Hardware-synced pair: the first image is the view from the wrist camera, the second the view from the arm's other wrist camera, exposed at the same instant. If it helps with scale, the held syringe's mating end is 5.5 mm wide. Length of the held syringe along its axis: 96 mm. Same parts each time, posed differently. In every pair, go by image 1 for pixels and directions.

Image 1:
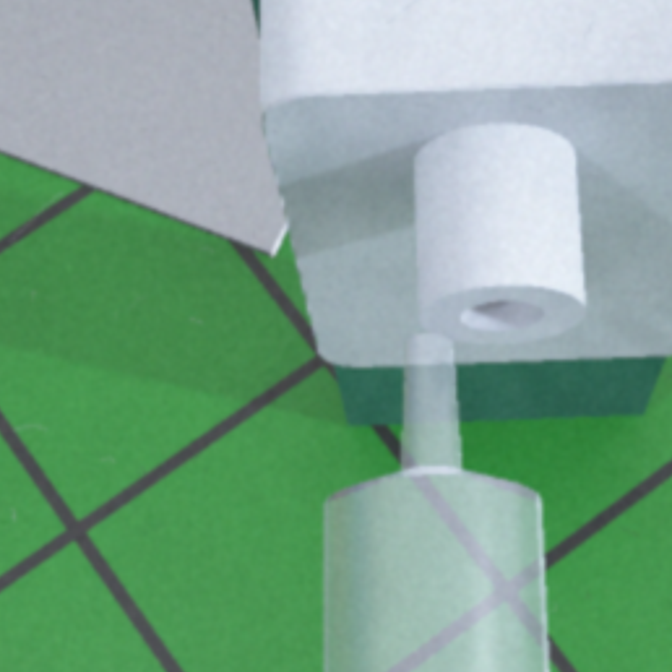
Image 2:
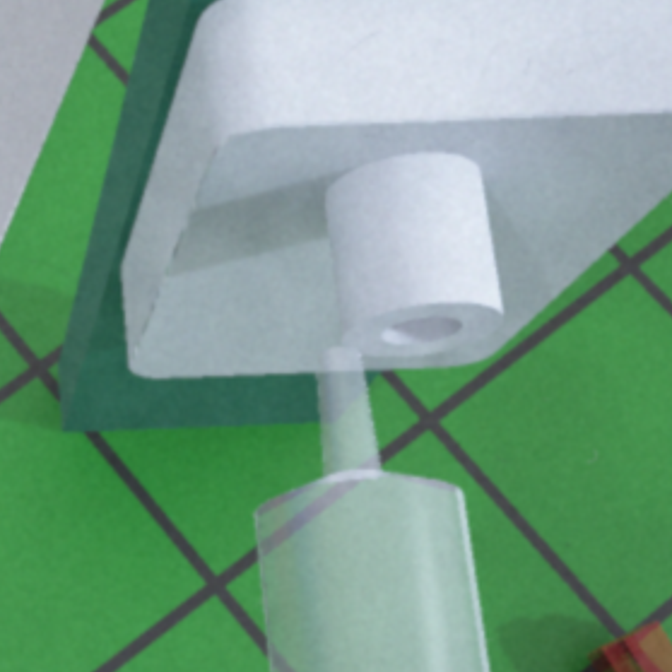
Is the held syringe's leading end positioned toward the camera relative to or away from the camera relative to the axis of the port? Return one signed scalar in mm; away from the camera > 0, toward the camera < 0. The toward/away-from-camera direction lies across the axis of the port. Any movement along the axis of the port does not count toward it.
5.4
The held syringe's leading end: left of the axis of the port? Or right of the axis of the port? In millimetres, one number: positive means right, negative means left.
-6.9
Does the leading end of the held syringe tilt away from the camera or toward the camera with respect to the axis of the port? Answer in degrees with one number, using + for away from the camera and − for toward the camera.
2
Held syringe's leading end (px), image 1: [428, 342]
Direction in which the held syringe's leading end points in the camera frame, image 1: [-0.03, -0.95, 0.32]

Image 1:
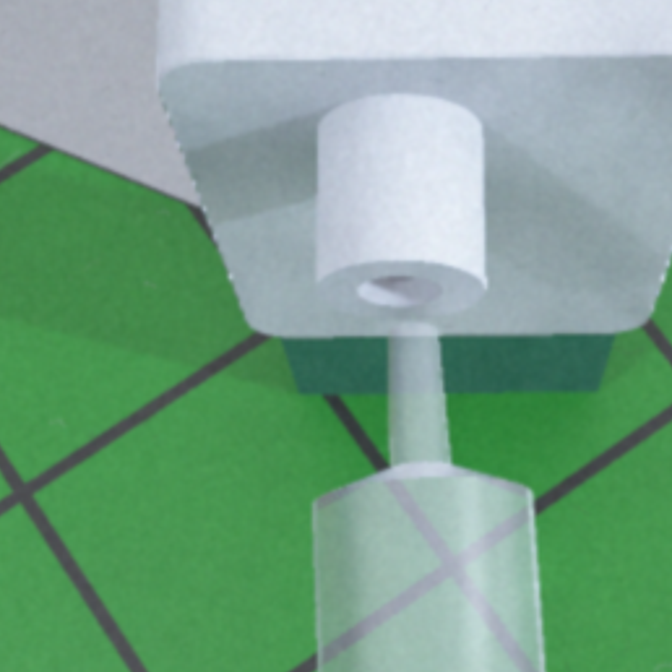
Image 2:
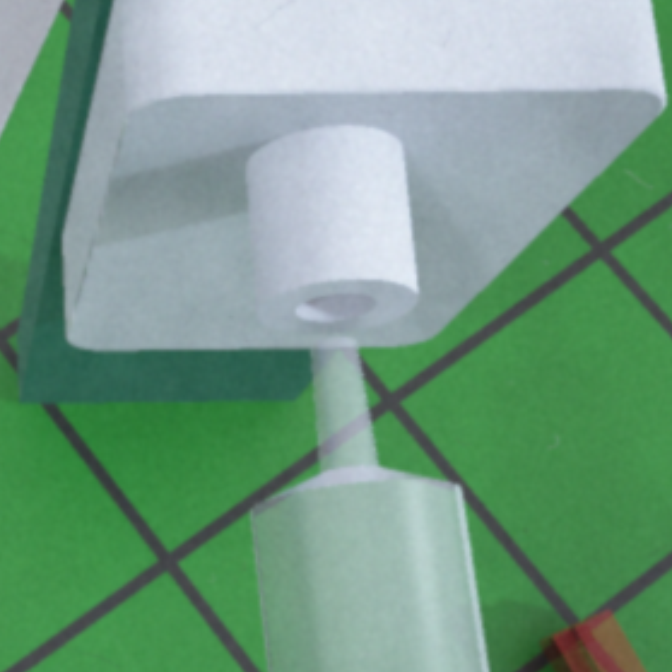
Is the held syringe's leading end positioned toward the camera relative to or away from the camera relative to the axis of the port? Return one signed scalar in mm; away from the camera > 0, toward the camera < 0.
5.3
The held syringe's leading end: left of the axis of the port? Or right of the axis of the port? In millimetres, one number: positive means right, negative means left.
1.1
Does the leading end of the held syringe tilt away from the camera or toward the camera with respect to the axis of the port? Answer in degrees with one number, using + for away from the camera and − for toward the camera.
-1
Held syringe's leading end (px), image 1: [413, 330]
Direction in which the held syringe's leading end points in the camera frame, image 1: [-0.06, -0.97, 0.24]
